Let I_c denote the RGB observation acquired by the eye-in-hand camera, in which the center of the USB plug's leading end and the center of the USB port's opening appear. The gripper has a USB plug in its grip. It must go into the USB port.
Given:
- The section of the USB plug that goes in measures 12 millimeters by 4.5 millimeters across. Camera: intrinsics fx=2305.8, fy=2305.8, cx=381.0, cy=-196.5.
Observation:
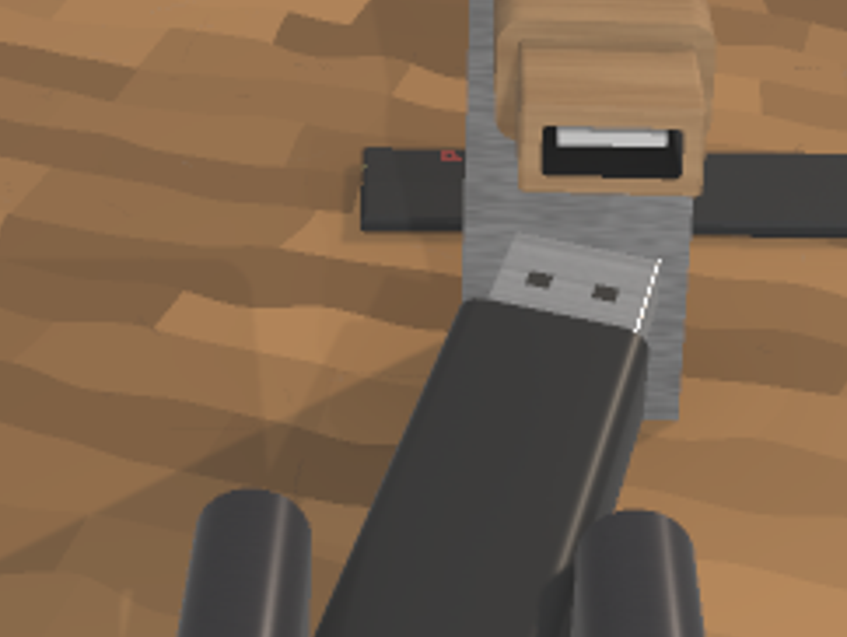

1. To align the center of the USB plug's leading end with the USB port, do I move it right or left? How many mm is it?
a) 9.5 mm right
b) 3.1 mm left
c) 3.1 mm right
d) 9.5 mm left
c
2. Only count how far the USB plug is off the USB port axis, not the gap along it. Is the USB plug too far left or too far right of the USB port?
left
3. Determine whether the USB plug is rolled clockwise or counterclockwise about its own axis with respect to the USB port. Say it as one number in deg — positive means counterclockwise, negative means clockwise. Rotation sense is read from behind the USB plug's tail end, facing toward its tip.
-1
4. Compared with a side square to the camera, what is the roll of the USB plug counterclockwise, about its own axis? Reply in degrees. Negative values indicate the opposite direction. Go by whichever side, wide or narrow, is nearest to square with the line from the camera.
+13
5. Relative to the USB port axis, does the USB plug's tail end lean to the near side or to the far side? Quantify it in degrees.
2° to the far side
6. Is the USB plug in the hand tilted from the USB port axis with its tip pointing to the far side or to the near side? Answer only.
Near side
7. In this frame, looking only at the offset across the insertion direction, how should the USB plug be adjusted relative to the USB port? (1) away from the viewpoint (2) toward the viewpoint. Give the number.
1
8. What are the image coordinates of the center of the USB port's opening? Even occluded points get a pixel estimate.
(612, 152)
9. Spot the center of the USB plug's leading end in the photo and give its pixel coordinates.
(586, 267)
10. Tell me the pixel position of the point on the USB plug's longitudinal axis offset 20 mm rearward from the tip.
(527, 426)
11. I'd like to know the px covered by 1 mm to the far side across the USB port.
9.9
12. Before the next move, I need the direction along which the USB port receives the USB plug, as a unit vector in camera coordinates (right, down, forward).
[0.04, -0.36, 0.93]
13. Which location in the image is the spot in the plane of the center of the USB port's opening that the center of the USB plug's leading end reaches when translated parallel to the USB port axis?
(576, 141)
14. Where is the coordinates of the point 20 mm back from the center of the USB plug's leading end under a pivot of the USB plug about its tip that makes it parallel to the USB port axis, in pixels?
(598, 419)
